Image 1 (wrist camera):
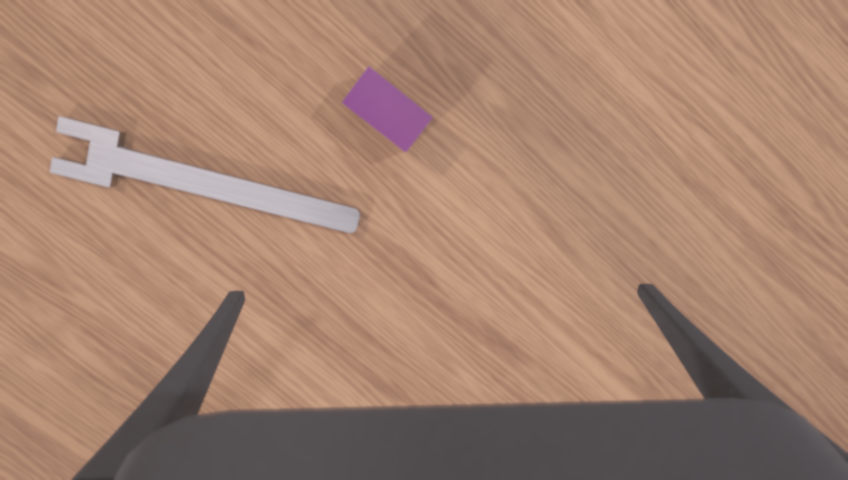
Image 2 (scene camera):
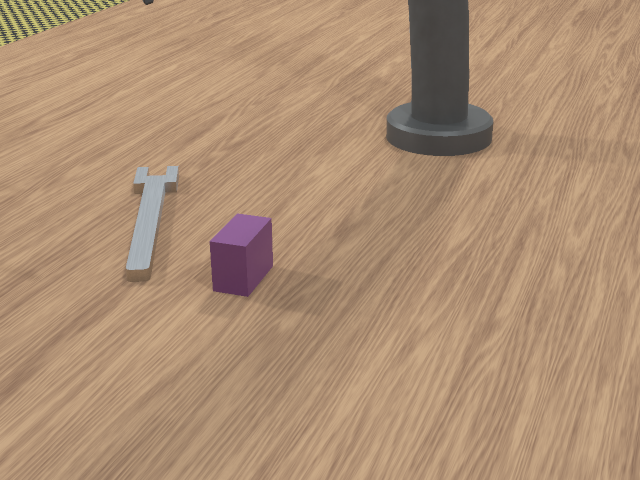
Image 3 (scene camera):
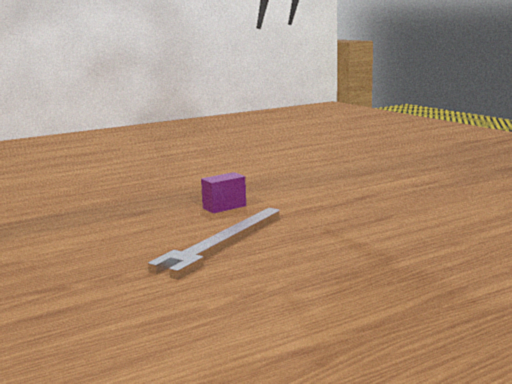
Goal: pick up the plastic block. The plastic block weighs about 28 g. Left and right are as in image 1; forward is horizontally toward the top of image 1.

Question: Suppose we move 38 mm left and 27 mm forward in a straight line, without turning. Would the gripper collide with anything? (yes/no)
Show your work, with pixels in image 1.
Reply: Path of the gripper's tip: (443, 292) to (299, 192)
Height above the table: 185 mm to 185 mm
Nothing is in the way.
Answer: no
